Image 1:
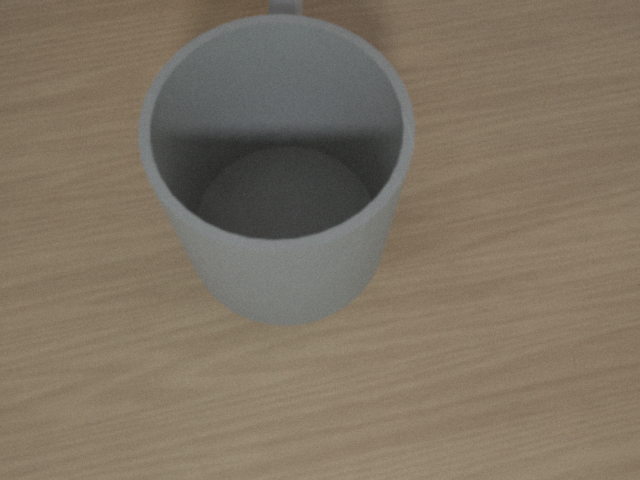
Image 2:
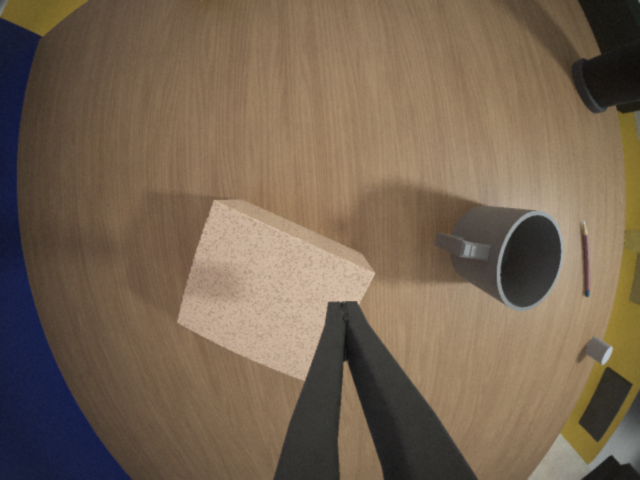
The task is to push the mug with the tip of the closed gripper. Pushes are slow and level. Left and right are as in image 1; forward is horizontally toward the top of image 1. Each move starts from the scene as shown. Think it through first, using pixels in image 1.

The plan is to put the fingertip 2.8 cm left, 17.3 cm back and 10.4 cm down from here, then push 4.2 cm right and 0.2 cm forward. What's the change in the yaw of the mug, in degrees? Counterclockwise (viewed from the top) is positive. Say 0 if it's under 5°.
Center of mass: (284, 180)
Path: (112, 253) to (215, 249)
Looking along the push, its line passes 1.8 cm right of the center of mass.
Pushing on the right turns it counterclockwise.
Answer: 7

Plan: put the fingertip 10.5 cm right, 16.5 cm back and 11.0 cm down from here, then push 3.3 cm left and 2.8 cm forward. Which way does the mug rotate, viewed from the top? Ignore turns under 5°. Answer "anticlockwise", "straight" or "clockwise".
Center of mass: (284, 180)
Path: (434, 241) to (355, 181)
Looking along the push, its line passes 3.1 cm right of the center of mass.
Pushing on the right turns it counterclockwise.
Answer: anticlockwise

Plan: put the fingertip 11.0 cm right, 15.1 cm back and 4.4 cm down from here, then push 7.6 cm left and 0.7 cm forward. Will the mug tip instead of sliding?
Center of mass: (284, 180)
Path: (483, 128) to (255, 107)
The push is 7.1 cm up, and the edge of the base is 4.1 cm past the center of mass.
Tipping takes table friction over about 0.6, and most tables have less.
Answer: No.
